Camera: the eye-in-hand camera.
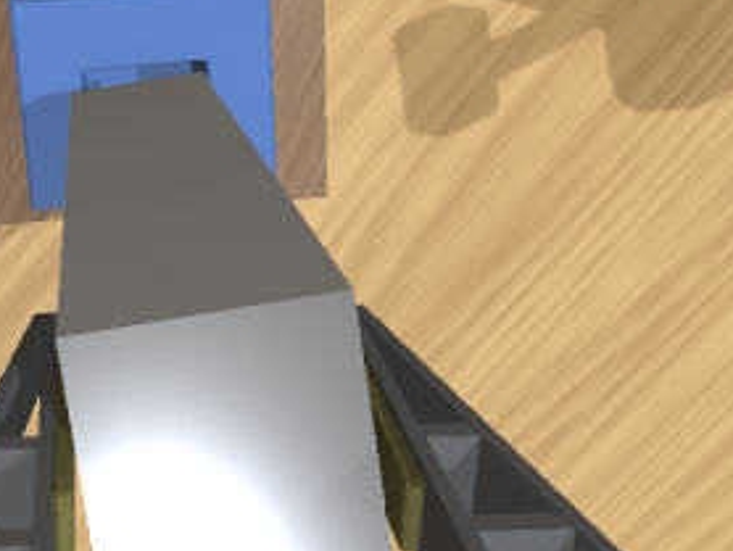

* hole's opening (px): x=148, y=123
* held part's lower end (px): x=147, y=145
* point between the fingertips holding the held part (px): x=198, y=337
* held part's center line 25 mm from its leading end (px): x=154, y=172
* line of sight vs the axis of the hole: 25°
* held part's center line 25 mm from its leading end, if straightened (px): x=154, y=186
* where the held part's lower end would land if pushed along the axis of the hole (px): x=141, y=117
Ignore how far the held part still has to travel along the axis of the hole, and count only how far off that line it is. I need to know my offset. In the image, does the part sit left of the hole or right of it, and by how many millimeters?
Left of it, 2 mm
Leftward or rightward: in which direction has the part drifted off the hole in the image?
Leftward
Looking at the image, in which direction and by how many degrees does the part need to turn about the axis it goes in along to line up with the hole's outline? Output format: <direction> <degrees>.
clockwise 5
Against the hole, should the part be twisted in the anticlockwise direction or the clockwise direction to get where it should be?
clockwise
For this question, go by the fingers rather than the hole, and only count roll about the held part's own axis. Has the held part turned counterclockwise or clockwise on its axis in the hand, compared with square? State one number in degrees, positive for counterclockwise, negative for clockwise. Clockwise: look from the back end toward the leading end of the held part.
8
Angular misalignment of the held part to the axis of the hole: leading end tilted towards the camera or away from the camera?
away
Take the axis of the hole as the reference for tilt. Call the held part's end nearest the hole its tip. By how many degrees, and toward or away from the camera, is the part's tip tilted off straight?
9 degrees, away from the camera.
